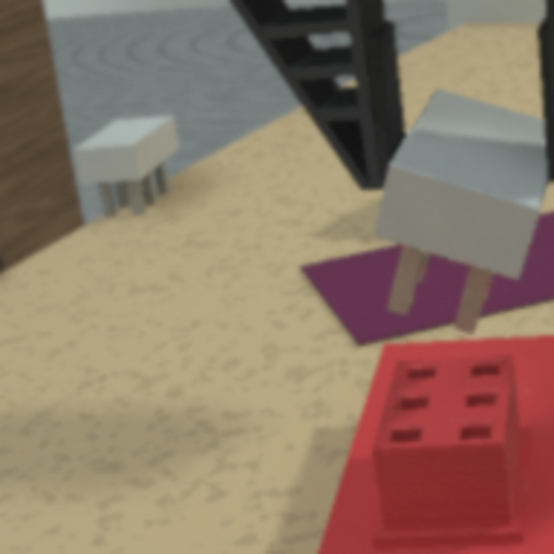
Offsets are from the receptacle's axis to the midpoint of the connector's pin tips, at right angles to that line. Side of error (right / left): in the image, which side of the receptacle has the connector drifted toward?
Right
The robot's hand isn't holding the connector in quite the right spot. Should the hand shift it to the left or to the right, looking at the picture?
It should shift it to the left.
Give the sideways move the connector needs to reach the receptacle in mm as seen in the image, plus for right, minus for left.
-2.1 mm
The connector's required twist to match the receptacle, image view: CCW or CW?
CCW
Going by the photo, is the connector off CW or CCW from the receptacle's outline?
It's off 5° CW.
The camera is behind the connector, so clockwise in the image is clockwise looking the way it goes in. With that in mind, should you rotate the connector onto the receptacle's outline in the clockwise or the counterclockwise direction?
Rotate it in the counterclockwise direction.
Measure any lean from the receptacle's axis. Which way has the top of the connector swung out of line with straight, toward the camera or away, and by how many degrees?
Toward the camera, 10°
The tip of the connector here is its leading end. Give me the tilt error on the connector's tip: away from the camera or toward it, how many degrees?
Away from the camera, 10°
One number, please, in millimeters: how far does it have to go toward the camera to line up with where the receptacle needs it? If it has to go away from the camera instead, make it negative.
+13.6 mm
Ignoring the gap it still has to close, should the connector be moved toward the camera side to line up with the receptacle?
Yes
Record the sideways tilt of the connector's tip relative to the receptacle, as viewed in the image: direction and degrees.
Left, 18°
